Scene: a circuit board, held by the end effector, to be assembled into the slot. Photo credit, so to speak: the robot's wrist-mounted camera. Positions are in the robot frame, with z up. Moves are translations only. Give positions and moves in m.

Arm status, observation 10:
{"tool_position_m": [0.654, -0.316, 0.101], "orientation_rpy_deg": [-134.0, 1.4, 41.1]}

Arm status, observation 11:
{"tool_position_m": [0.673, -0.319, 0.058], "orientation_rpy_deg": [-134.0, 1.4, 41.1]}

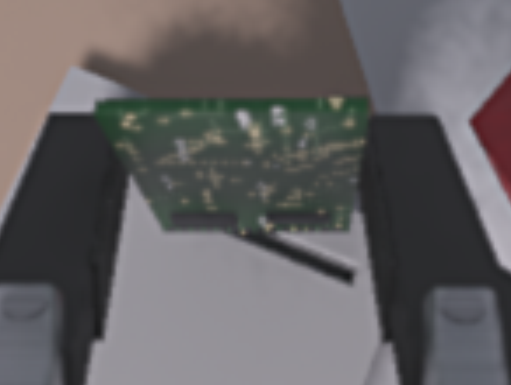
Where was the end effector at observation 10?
[0.654, -0.316, 0.101]
